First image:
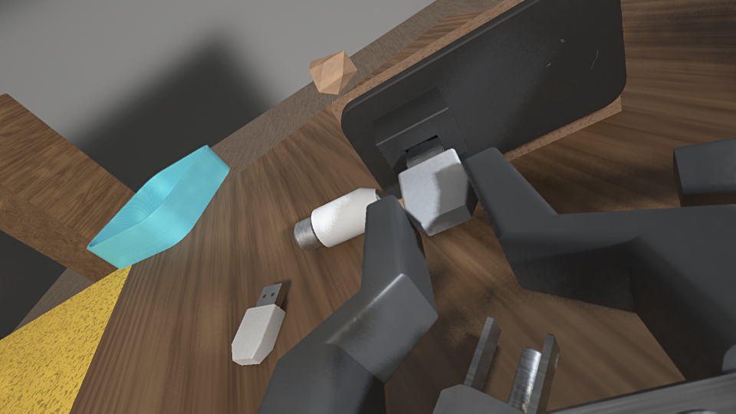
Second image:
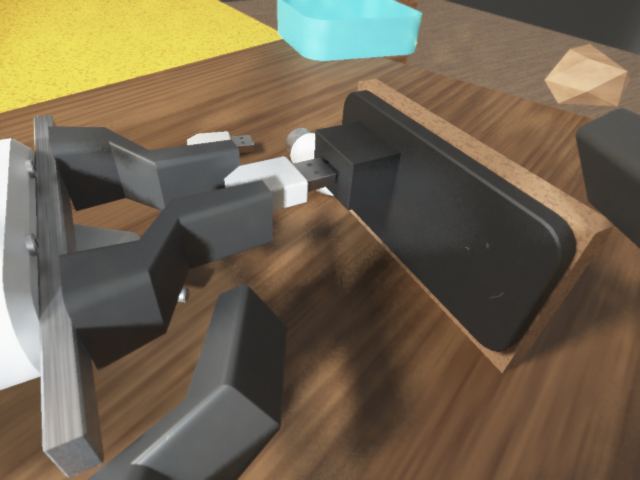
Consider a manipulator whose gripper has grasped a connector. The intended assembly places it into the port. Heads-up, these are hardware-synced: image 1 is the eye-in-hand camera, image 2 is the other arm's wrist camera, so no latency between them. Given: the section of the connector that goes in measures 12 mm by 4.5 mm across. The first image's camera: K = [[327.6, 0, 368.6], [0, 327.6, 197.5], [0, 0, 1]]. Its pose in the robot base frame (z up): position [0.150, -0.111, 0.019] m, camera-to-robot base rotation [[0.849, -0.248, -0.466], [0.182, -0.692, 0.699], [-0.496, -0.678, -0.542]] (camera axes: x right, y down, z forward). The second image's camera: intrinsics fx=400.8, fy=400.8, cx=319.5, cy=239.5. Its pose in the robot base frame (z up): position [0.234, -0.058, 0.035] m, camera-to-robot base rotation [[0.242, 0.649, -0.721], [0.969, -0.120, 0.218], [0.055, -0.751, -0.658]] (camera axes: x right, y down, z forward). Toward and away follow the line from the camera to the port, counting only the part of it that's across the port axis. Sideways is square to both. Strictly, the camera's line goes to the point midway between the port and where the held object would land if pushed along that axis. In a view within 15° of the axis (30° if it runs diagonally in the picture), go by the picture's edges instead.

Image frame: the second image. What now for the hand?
It's lined up and straight, so push it straight in.
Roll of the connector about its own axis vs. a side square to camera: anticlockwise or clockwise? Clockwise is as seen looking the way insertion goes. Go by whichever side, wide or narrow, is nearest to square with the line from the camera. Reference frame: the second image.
Clockwise
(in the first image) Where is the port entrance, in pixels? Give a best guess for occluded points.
x=422, y=148
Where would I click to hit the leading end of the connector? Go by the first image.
x=423, y=150
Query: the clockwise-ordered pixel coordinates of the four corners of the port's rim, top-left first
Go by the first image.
x=402, y=151, x=436, y=134, x=442, y=145, x=408, y=162
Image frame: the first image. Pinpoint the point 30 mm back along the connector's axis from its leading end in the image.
x=442, y=209
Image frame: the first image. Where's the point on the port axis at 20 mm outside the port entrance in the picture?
x=433, y=183
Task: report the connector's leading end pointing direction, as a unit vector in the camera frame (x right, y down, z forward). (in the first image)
[-0.03, -0.61, 0.79]
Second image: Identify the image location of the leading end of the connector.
x=327, y=170
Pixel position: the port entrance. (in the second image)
x=330, y=169
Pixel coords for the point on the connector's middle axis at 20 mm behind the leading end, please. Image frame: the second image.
x=274, y=183
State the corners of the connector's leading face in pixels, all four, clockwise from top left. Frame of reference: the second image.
x=319, y=156, x=336, y=173, x=335, y=185, x=319, y=167
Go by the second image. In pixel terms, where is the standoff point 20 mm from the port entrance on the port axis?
x=277, y=182
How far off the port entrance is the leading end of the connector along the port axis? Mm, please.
1.2 mm
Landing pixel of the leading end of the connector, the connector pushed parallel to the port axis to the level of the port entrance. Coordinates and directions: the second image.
x=330, y=170
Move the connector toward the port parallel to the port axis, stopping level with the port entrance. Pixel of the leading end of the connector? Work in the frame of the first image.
x=422, y=148
